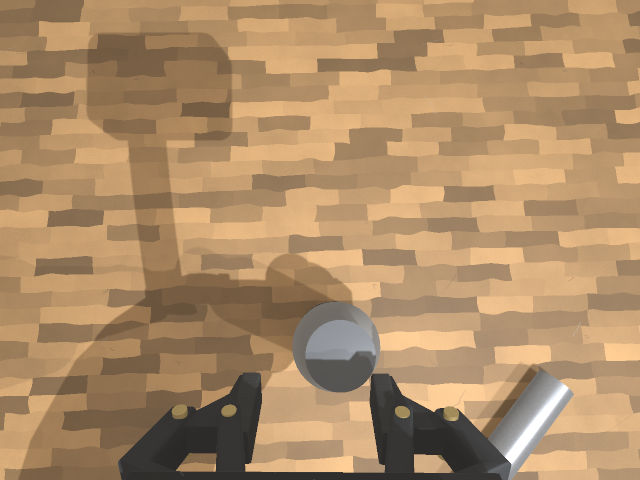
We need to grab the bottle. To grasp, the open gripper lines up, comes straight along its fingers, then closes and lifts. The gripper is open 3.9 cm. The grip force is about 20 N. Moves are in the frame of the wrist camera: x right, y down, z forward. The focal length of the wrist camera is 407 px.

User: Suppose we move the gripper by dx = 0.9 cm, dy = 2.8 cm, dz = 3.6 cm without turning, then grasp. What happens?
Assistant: The fingers miss it, and close on air.

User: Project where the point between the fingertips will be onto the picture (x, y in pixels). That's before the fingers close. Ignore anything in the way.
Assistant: (337, 421)

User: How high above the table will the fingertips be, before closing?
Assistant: 9.3 cm
